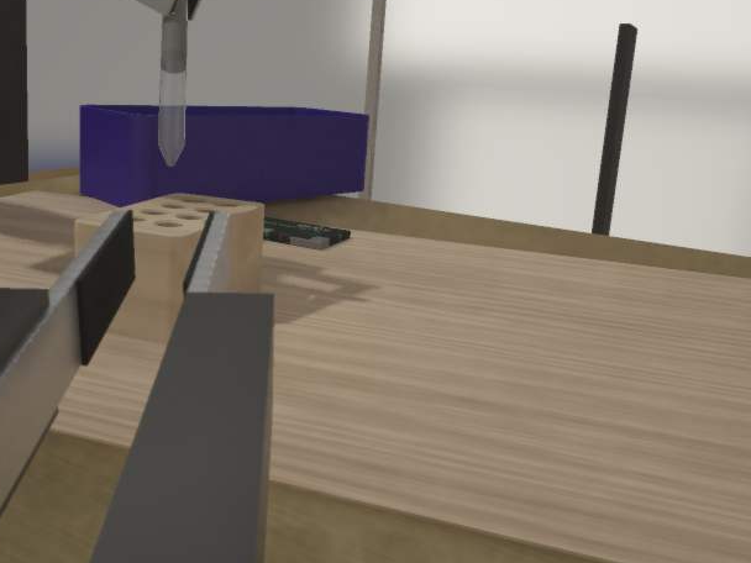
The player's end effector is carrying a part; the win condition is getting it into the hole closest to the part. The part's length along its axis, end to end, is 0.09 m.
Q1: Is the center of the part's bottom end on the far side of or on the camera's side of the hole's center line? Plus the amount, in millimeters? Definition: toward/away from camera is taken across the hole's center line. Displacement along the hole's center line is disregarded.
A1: Can't tell exactly from this view: somewhere between 7.0 mm to the camera's side and 3.0 mm to the far side. I'd look again from closer, or from another side.
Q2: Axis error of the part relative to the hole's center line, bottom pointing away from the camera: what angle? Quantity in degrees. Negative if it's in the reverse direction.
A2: -33
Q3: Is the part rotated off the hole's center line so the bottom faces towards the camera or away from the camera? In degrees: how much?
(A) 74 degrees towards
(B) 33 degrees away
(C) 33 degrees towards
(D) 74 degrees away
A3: C
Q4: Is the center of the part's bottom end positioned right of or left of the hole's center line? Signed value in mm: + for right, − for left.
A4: -0.2
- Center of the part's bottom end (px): (170, 165)
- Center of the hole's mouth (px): (170, 223)
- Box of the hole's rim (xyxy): [155, 220, 184, 226]
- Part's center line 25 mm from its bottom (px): (172, 109)
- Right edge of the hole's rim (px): (184, 223)
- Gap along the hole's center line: 23.2 mm
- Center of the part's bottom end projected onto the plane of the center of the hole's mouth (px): (169, 223)
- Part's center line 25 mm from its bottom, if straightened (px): (172, 101)
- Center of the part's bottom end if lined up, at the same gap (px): (171, 165)
